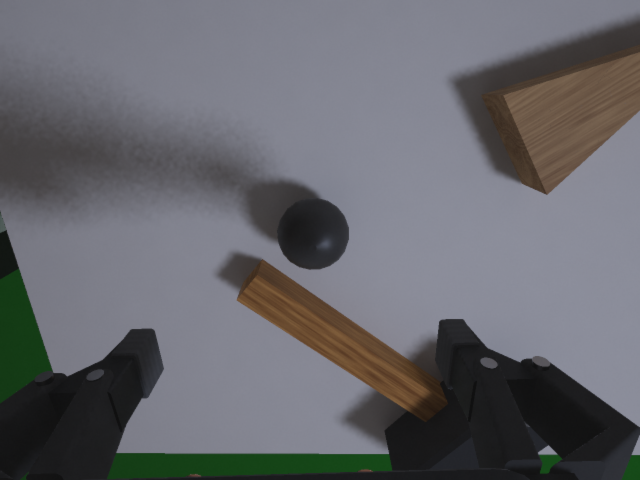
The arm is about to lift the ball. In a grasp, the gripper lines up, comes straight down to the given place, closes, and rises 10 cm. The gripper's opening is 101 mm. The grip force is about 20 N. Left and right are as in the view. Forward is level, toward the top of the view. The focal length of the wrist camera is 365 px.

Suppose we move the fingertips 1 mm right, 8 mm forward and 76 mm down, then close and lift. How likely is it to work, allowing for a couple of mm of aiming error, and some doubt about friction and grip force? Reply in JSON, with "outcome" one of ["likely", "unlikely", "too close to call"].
{"outcome": "too close to call"}

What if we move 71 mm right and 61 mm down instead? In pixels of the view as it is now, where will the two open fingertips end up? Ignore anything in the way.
[344, 272] and [538, 266]

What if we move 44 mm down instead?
[197, 289] and [408, 282]

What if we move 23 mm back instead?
[169, 397] and [429, 389]

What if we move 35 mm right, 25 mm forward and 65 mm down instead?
[272, 225] and [472, 219]

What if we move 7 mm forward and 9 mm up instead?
[145, 350] and [447, 341]

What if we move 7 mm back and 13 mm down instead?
[175, 342] and [424, 335]

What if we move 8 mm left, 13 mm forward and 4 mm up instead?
[125, 326] and [420, 316]

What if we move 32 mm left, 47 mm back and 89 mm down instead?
[176, 319] and [334, 314]
